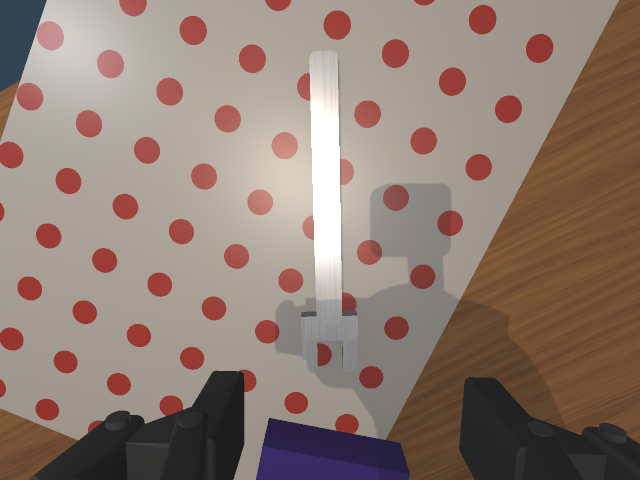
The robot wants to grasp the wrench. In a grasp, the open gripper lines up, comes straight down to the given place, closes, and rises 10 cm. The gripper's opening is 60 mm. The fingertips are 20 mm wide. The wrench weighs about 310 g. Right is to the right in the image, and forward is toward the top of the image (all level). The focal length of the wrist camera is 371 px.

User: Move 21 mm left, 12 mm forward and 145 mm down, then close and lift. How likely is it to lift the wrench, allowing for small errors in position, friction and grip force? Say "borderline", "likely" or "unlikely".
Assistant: likely

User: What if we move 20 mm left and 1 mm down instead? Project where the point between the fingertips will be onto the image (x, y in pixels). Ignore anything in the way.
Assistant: (280, 408)

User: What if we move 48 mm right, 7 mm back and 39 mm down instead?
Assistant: (469, 369)
